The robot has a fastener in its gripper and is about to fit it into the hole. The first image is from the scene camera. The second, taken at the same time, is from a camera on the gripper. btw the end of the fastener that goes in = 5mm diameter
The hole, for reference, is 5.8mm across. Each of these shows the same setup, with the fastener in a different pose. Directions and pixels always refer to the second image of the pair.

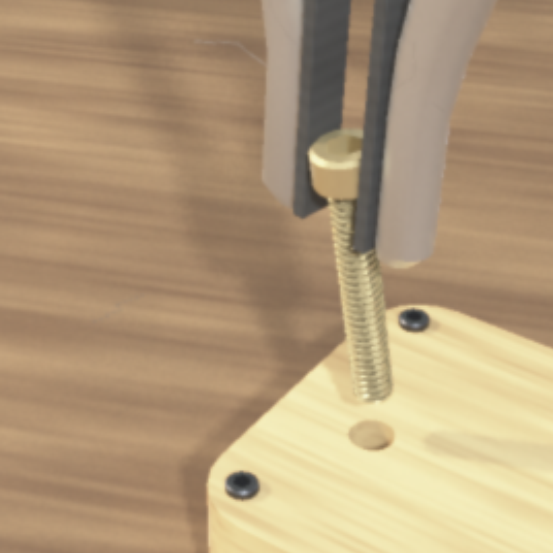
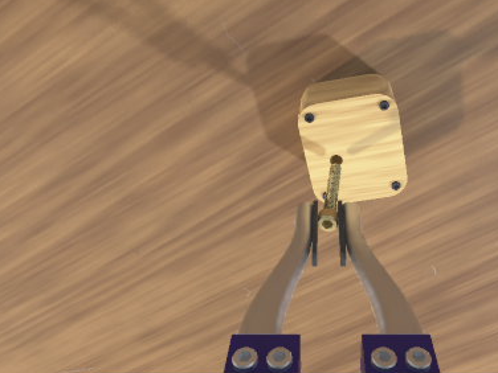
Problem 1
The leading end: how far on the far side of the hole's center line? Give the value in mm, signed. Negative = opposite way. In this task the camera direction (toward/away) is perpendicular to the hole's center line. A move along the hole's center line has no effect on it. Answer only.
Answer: -0.1

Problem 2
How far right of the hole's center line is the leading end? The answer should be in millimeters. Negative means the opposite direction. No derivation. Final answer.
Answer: -0.2

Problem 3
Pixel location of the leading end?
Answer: x=335, y=167

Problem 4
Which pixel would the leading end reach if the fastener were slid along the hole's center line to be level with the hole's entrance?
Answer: x=335, y=160

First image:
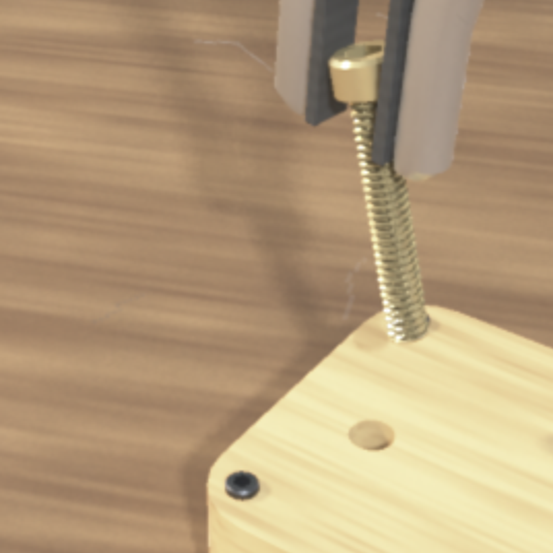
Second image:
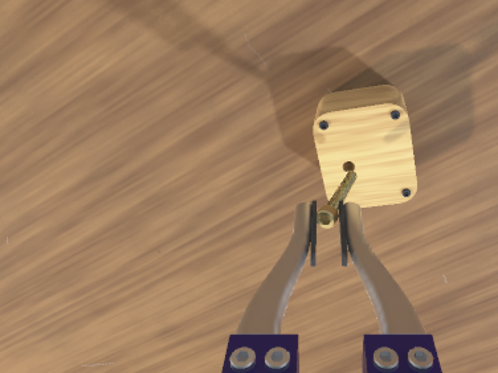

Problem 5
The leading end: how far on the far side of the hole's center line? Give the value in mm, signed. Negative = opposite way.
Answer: -3.8

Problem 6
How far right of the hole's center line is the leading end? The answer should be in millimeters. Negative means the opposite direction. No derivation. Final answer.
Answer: 1.5

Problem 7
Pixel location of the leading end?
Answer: x=351, y=175

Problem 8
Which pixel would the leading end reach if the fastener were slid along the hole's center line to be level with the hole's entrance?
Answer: x=352, y=159

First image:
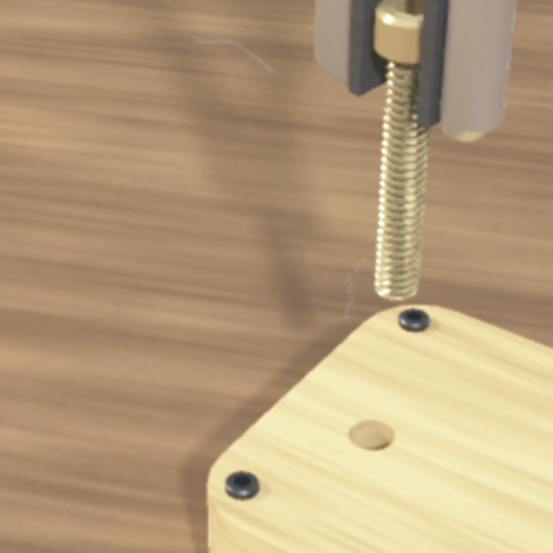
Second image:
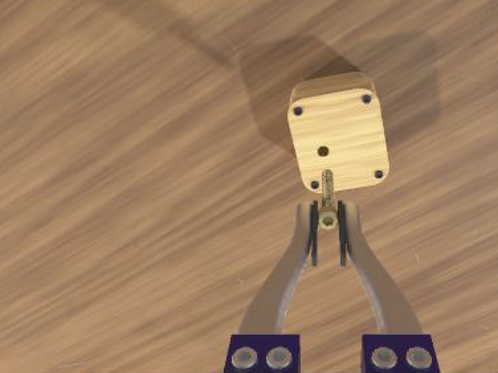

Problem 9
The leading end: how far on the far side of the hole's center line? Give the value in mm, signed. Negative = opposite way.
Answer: -0.7

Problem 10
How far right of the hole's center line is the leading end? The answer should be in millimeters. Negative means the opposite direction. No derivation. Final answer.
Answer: 1.8

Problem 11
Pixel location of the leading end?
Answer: x=327, y=173

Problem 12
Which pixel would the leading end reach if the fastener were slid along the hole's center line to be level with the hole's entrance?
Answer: x=327, y=150

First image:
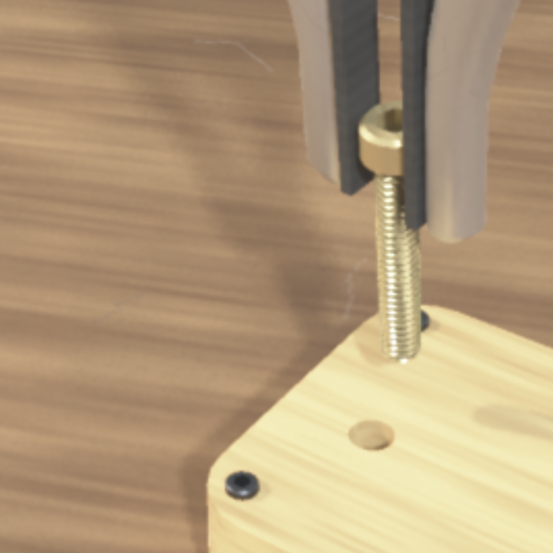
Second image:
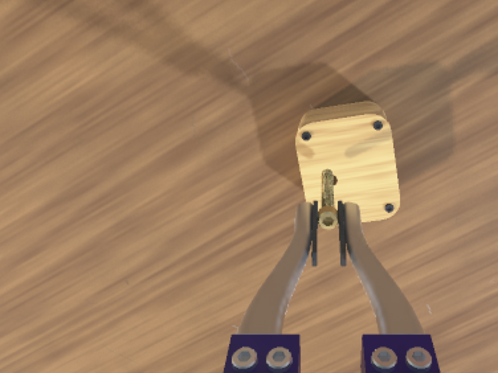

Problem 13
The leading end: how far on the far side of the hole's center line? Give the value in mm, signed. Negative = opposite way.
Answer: -6.6

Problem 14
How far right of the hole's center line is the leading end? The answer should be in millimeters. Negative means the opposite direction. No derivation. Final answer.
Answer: -1.8

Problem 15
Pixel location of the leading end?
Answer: x=327, y=173

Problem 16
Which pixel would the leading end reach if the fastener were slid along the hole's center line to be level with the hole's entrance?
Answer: x=327, y=166

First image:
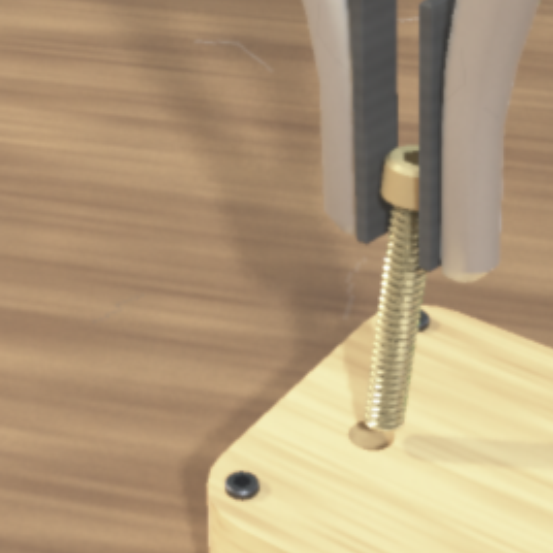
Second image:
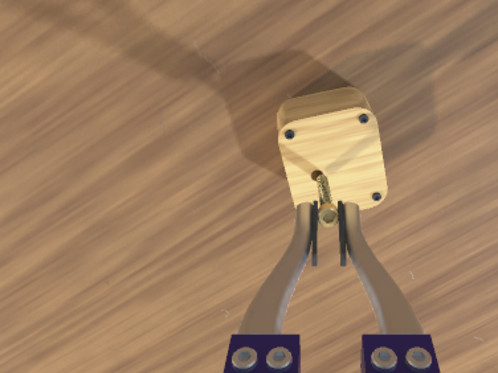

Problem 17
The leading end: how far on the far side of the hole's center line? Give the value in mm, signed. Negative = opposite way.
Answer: 0.3

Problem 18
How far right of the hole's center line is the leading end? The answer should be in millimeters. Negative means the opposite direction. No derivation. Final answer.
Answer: 1.8

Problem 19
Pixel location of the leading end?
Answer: x=322, y=179

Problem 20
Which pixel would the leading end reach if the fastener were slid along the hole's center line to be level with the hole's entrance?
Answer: x=321, y=175

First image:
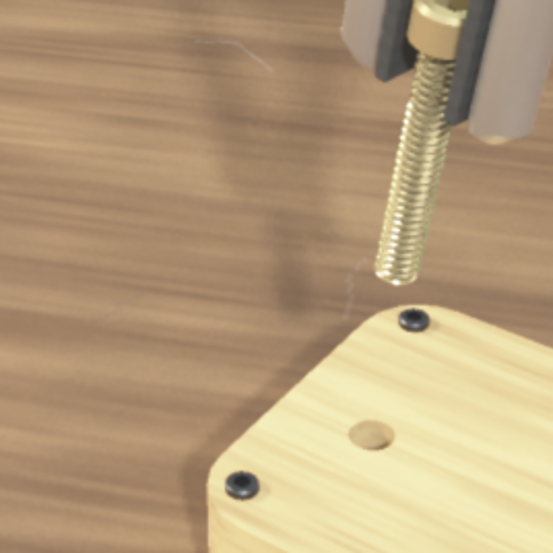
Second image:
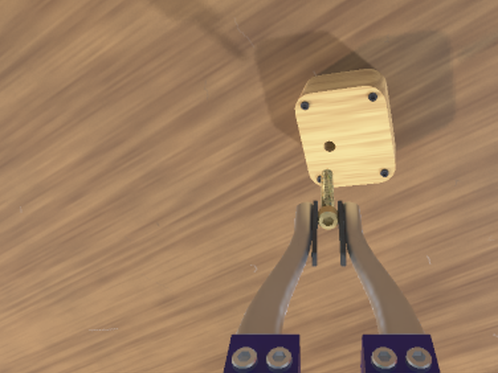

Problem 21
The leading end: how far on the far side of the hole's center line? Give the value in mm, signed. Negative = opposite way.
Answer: -0.5

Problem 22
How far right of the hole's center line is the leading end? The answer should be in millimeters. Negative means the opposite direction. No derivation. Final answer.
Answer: 2.0

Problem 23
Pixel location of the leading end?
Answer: x=327, y=173

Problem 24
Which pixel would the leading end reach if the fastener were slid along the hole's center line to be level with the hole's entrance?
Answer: x=333, y=146
